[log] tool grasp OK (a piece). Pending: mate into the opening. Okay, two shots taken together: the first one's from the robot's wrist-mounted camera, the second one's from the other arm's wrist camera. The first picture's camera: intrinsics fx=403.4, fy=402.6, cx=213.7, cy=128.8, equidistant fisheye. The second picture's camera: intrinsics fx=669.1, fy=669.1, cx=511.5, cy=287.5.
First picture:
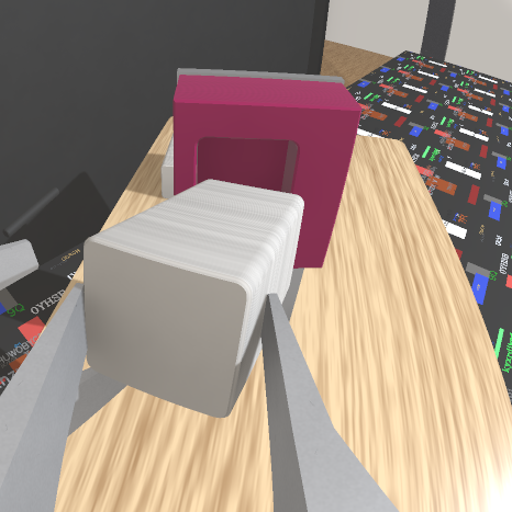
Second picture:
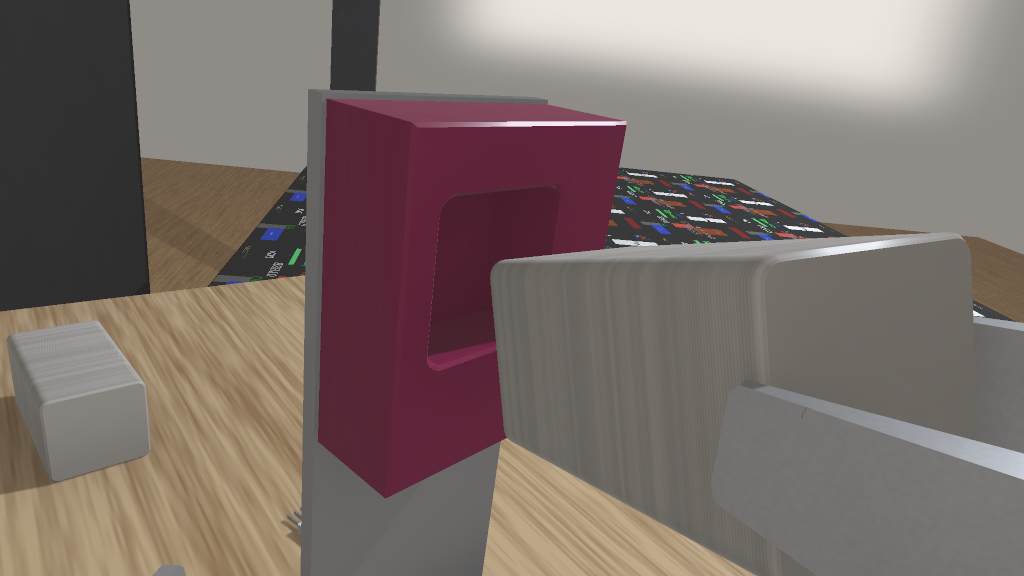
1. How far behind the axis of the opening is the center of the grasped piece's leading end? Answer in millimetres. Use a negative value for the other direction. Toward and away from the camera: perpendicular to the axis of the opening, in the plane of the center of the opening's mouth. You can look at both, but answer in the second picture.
+3.5
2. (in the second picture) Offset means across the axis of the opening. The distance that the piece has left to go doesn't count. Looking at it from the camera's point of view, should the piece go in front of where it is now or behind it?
front
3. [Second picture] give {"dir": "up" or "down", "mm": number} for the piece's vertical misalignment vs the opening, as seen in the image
{"dir": "down", "mm": 7.2}
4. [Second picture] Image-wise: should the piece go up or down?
Up
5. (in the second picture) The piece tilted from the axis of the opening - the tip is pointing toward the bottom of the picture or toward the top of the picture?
down
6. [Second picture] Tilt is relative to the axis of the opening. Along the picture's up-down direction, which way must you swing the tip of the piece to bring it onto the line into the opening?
Upward
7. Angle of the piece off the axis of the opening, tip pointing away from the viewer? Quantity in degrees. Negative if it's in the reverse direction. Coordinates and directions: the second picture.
+28.5
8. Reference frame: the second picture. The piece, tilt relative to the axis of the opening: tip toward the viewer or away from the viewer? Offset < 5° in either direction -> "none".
away
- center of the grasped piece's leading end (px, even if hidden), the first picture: [246, 235]
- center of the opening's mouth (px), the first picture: [244, 183]
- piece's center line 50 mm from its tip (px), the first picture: [199, 288]
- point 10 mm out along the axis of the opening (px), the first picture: [246, 196]
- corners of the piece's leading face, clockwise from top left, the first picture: [205, 179], [303, 197], [286, 289], [196, 268]
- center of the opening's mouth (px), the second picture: [499, 274]
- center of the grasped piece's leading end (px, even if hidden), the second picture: [575, 340]
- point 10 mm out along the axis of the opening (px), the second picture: [528, 286]
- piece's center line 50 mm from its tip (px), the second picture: [728, 370]
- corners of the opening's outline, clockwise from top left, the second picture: [444, 199], [565, 185], [542, 331], [428, 371]
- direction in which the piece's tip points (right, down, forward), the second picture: [-0.43, -0.03, 0.90]
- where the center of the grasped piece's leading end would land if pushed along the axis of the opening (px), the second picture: [495, 302]
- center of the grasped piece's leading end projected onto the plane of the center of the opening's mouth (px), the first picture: [242, 197]
